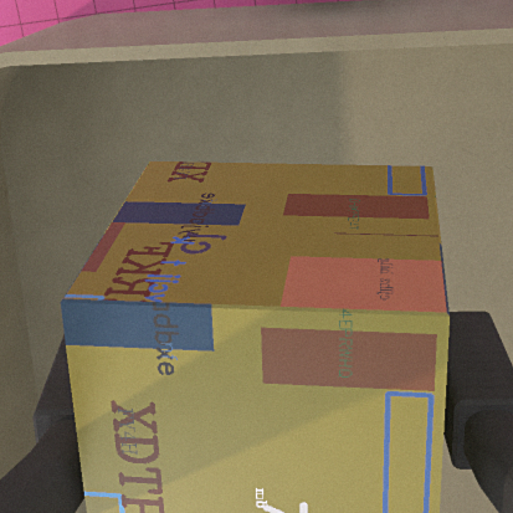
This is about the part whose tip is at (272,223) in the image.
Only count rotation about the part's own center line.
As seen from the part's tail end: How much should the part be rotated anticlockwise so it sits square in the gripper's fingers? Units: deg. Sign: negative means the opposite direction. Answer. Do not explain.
-7
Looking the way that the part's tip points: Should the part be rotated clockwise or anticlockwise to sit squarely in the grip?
Clockwise
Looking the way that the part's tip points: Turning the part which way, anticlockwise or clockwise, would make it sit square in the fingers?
Clockwise
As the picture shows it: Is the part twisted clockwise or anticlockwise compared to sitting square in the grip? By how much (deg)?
7 deg clockwise
